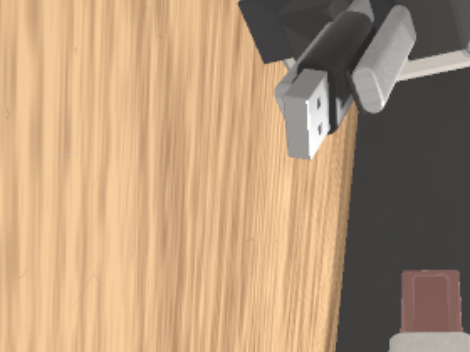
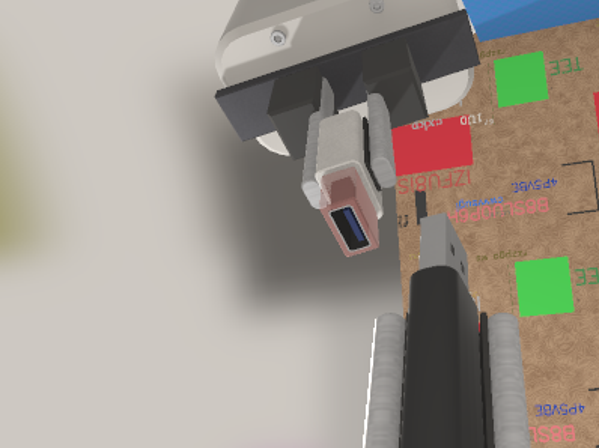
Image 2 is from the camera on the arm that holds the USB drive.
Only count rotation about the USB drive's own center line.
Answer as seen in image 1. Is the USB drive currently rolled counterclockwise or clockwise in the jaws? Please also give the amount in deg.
19° clockwise
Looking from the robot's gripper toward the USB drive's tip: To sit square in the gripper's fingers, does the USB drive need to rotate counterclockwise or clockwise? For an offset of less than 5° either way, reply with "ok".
Clockwise
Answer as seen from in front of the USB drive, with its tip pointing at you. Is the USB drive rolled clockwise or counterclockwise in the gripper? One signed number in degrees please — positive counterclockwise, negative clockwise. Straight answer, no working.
-19
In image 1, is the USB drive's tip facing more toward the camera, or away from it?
Toward
